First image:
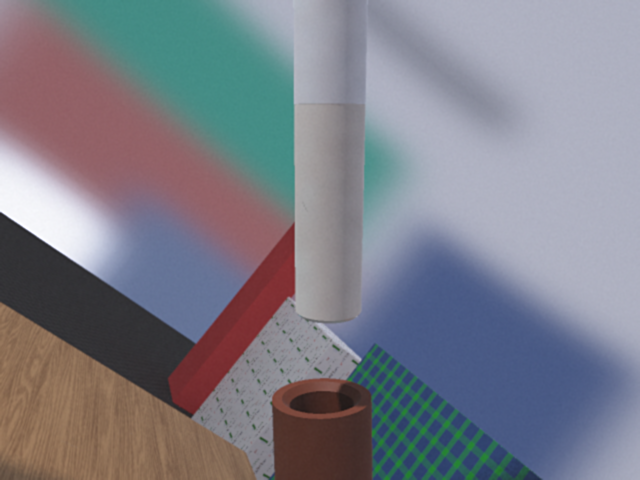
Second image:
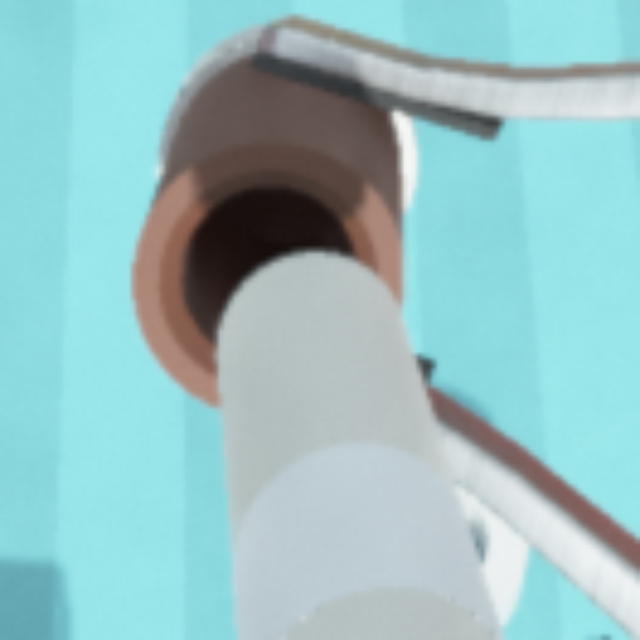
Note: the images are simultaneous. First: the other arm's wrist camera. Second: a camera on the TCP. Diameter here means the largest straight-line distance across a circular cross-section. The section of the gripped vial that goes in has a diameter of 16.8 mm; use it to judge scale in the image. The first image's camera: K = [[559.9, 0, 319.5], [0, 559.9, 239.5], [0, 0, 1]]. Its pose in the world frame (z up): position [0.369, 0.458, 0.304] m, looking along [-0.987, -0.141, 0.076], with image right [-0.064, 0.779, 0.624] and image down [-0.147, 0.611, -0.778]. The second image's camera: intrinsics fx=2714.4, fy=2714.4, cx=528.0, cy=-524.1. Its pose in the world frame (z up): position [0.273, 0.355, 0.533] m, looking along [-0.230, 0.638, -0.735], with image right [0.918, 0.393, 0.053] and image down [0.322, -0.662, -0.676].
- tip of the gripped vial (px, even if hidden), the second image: (311, 344)

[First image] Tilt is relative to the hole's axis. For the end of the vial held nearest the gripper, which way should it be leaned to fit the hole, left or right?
left

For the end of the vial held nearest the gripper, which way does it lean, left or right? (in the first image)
right
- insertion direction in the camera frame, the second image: [-0.05, 0.02, 1.00]
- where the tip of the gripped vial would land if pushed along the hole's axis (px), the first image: (330, 403)

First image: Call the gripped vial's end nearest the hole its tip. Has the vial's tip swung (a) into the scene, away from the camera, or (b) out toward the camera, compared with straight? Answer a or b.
a

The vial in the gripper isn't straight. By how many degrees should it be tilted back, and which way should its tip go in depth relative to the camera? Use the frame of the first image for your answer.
5°, tip toward the camera
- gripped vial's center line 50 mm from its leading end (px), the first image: (329, 113)
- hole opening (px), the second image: (268, 280)
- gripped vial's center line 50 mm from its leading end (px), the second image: (351, 554)
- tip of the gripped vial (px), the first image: (328, 313)
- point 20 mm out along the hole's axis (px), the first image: (320, 324)

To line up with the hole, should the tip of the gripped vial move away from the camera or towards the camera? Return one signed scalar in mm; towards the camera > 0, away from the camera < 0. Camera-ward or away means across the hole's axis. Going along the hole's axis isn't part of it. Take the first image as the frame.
-4.4

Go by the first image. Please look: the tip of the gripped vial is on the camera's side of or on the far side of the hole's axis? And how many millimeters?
camera's side, 4.4 mm
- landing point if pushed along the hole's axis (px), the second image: (318, 270)
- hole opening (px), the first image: (321, 396)
